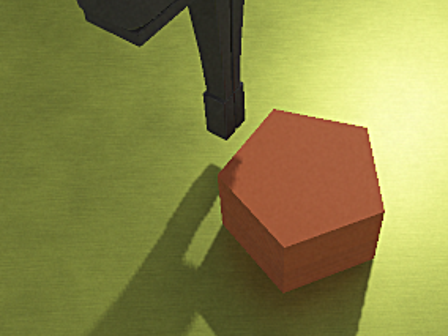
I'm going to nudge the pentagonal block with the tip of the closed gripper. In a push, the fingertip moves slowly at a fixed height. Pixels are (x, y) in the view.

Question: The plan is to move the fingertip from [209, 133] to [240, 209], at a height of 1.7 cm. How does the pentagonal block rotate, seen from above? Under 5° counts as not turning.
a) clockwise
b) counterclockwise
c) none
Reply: b
